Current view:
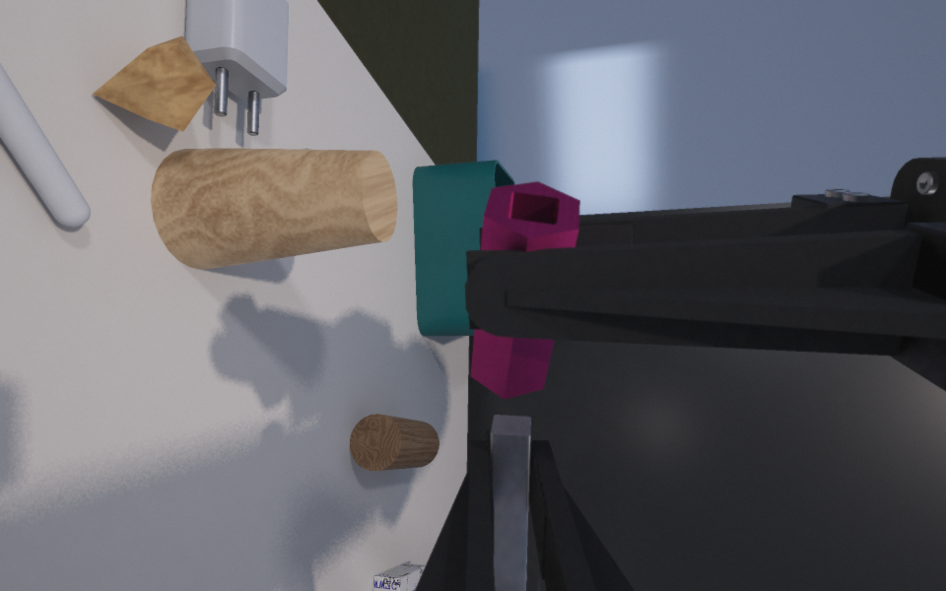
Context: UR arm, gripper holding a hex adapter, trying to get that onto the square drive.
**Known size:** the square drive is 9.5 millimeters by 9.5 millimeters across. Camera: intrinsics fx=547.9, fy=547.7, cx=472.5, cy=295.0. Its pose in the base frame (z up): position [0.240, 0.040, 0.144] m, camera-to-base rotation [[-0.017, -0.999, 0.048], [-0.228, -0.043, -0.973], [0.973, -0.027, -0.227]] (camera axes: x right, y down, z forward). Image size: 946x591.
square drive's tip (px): (511, 425)
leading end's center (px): (509, 367)
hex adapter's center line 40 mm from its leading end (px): (528, 241)
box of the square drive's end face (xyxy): [490, 414, 531, 436]
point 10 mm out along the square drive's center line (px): (512, 388)
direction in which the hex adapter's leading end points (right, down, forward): [-0.05, 0.75, 0.66]
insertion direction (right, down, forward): [0.01, 0.96, 0.29]
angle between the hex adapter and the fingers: 82°
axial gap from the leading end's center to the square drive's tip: 11.7 mm
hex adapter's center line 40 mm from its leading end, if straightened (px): (511, 211)
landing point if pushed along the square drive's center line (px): (508, 408)
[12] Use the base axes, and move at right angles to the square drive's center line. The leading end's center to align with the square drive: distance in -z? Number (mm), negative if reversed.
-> -1.9
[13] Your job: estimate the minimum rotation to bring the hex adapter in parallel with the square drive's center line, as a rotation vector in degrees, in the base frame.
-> [-1, 9, -24]
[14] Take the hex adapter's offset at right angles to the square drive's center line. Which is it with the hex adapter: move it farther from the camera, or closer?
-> Move it closer to the camera, 8.4 mm.
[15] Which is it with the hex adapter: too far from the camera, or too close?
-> Too far from the camera, 8.4 mm.
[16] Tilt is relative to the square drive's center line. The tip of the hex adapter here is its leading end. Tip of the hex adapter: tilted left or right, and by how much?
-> Left by 5°
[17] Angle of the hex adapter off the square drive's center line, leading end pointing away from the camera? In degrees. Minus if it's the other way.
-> 25
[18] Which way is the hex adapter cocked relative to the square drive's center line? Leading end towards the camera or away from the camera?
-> away
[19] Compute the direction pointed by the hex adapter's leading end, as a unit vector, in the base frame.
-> [-0.71, -0.67, -0.22]
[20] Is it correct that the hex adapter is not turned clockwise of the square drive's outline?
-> No
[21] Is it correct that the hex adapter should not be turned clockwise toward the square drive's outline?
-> Yes
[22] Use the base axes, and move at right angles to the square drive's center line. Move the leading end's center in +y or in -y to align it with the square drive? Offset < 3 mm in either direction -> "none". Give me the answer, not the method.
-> +y
